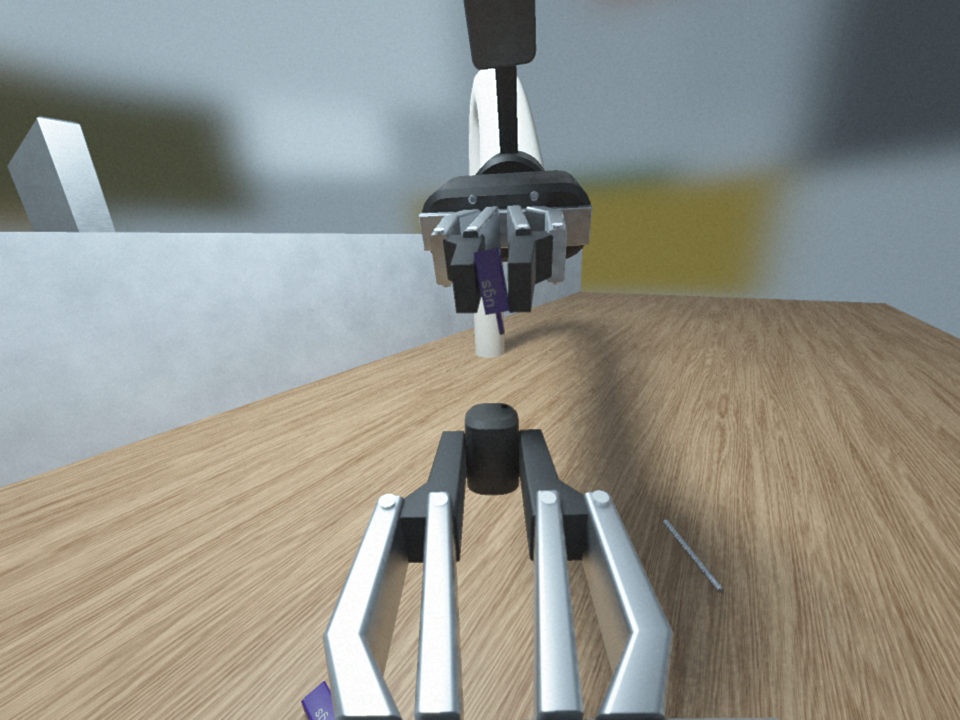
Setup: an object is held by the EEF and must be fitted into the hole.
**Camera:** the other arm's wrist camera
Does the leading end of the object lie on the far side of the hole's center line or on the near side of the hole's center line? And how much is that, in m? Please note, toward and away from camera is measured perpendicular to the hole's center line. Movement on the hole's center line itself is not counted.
Far side, 0.0012 m

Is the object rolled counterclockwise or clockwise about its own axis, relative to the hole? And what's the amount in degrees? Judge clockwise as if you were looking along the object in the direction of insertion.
Unclear from this view: probably between 31° clockwise and 7° counterclockwise. I'd look again from closer, or from another side.

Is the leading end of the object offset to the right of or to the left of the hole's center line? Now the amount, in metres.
Left, 0.0005 m

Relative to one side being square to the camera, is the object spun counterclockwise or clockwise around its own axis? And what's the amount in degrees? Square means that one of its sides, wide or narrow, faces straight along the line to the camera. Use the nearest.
Can't tell exactly from this view: somewhere between 38° clockwise and 0°. I'd look again from closer, or from another side.

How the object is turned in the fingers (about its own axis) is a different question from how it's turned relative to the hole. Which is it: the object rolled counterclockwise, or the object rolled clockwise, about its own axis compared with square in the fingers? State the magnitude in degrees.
Hard to tell from this view: somewhere between 12° clockwise and 25° counterclockwise. I'd look again from closer, or from another side.
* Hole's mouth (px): [504, 406]
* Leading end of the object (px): [502, 333]
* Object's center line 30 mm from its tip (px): [487, 255]
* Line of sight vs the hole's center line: 70°
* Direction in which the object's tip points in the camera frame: [0.19, 0.96, 0.22]

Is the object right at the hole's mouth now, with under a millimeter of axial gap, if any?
No
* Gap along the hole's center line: 0.0296 m
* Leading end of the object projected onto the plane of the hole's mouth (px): [503, 405]
